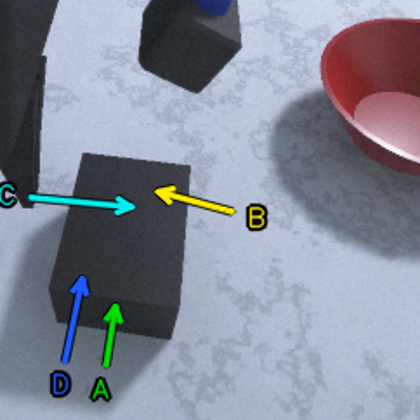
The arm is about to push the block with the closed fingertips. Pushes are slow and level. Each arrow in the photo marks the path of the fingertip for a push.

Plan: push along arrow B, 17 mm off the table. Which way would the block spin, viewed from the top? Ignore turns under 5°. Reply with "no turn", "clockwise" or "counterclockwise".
counterclockwise
